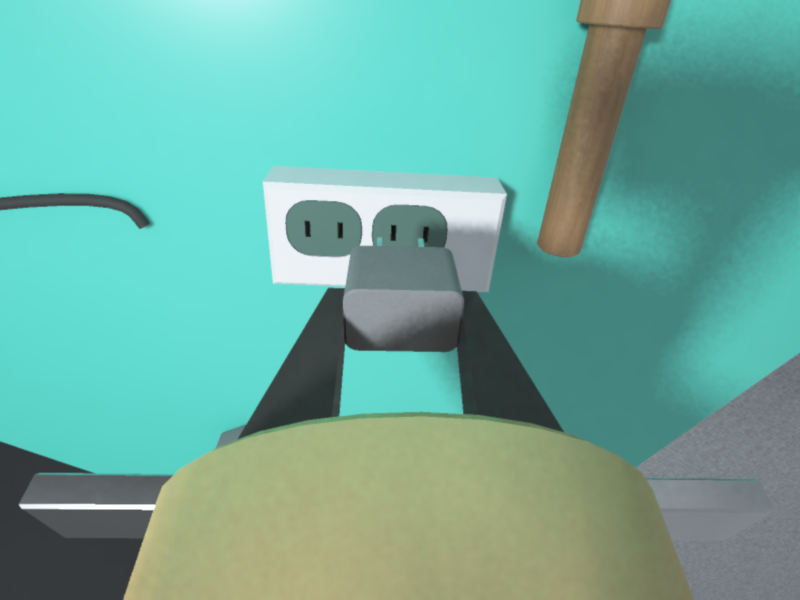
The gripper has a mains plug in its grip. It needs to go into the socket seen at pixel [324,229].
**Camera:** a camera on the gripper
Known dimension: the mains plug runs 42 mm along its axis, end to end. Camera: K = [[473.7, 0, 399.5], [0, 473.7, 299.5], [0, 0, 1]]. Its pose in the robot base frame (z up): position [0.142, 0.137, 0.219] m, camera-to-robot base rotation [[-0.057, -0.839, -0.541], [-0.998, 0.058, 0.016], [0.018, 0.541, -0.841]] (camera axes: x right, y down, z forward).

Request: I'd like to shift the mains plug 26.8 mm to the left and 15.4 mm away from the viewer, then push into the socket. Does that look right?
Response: Yes. It's already straight, so go ahead.

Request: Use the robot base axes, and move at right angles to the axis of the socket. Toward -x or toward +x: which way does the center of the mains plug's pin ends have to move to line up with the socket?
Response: -x

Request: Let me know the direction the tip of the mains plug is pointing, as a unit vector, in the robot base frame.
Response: [0.00, 0.00, -1.00]

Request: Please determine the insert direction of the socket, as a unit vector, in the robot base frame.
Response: [0.00, 0.00, -1.00]
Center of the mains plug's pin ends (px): (399, 246)
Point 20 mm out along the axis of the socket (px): (317, 253)
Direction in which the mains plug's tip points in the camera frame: [-0.02, -0.54, 0.84]

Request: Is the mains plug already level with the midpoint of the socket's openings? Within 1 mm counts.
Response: No
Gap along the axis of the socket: 36.9 mm
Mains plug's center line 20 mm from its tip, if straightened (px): (401, 278)
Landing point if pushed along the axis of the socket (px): (398, 203)
